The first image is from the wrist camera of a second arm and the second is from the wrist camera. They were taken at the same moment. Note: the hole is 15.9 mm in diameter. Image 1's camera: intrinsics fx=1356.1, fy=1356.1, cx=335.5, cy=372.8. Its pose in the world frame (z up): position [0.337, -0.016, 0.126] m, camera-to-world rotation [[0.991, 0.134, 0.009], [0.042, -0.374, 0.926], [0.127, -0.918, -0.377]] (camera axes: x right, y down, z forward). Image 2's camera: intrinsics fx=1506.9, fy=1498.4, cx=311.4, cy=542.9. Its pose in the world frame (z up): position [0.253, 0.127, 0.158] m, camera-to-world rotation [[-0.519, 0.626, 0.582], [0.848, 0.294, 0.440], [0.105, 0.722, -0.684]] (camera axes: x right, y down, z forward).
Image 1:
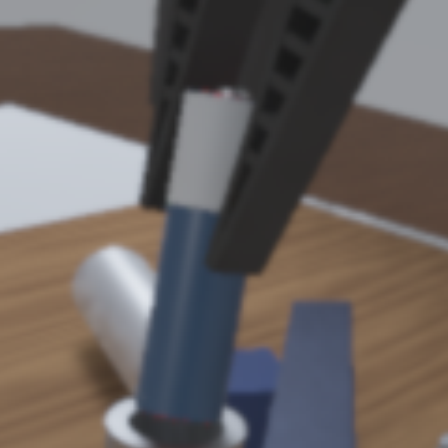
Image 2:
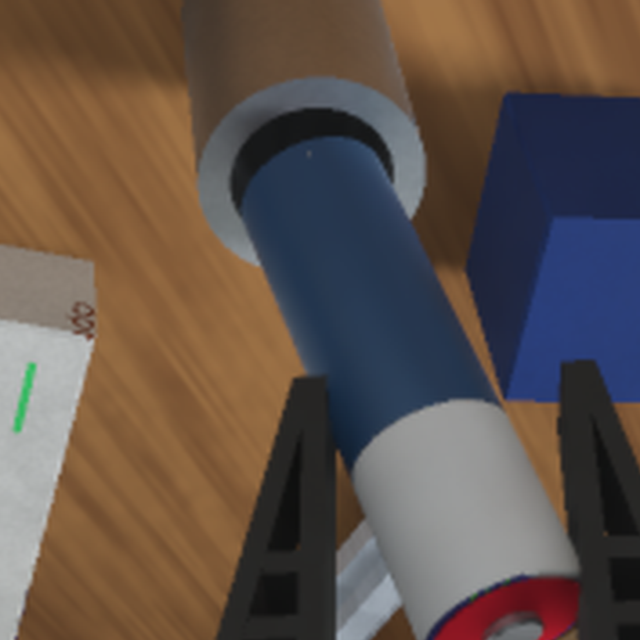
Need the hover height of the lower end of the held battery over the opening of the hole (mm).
1.9 mm
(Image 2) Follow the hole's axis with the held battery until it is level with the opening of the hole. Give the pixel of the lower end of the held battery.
(309, 181)
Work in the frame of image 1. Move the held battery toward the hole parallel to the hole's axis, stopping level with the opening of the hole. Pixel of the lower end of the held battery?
(177, 424)
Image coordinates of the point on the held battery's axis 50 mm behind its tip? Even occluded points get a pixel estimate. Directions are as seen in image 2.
(509, 626)
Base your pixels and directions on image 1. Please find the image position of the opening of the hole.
(176, 423)
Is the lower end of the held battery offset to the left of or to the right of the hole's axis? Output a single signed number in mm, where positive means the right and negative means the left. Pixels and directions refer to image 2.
-0.3
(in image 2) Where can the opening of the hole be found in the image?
(312, 181)
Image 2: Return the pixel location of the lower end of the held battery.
(311, 193)
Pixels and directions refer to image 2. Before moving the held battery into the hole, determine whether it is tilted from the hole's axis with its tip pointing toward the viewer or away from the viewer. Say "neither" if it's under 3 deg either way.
toward
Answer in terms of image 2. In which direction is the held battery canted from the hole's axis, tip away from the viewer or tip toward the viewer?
toward
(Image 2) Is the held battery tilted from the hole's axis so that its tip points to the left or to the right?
left
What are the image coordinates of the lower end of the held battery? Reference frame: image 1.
(178, 413)
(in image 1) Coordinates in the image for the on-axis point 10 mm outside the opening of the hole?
(181, 366)
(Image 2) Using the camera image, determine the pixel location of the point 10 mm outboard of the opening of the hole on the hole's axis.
(323, 241)
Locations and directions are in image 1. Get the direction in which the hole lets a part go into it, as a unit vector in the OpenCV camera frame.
[-0.13, 0.92, 0.38]
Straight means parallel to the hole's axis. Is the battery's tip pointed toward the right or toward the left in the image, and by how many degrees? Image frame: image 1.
Toward the left, 4°
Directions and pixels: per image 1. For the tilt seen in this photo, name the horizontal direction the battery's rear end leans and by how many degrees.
Right, 4°
